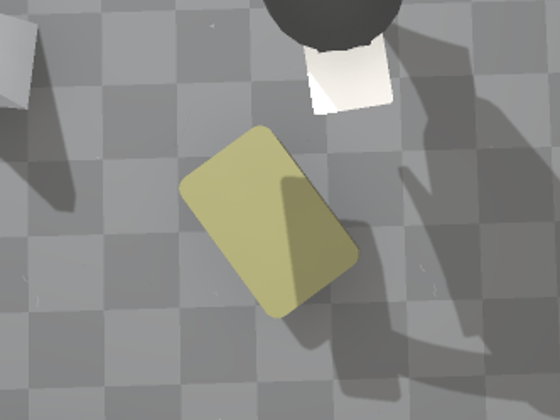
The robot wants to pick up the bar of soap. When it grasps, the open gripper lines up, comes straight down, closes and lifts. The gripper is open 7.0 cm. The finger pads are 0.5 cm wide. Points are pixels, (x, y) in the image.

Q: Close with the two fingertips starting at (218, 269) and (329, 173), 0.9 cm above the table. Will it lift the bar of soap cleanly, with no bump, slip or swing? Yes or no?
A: Yes
